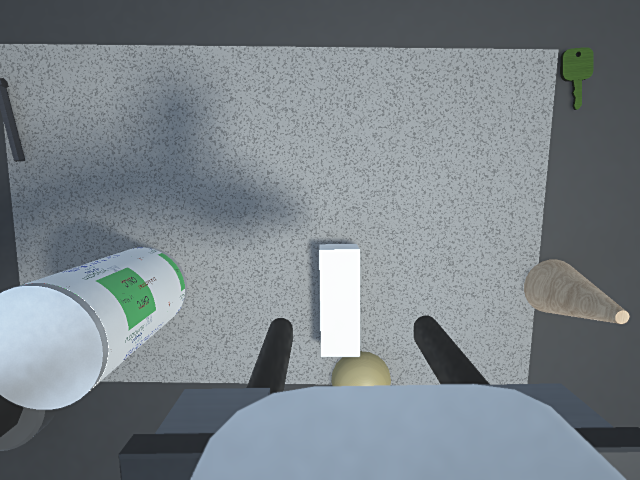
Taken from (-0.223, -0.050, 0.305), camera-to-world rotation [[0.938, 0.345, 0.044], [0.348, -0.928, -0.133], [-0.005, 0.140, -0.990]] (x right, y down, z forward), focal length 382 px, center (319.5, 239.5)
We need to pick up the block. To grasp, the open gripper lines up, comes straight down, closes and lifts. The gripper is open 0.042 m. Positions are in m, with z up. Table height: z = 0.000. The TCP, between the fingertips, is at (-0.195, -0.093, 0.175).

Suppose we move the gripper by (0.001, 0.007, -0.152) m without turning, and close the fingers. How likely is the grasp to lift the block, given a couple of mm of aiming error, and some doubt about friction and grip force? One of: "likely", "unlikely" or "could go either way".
could go either way

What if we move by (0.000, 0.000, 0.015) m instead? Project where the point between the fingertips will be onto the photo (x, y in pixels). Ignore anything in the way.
(356, 349)

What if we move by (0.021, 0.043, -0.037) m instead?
(426, 226)

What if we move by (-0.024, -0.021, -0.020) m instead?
(275, 338)

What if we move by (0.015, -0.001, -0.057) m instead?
(370, 298)
